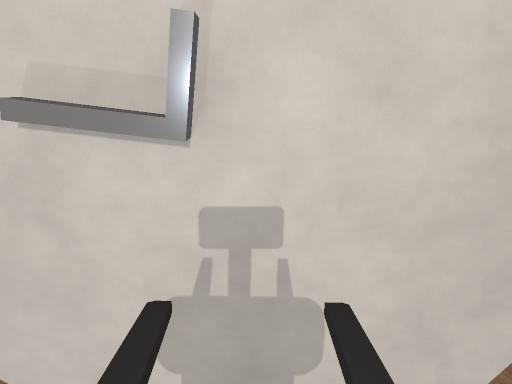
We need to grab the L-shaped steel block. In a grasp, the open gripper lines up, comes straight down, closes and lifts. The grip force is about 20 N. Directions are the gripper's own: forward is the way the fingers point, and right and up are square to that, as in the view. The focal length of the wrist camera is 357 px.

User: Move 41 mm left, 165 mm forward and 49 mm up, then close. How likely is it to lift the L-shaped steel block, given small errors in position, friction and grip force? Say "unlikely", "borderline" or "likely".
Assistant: likely
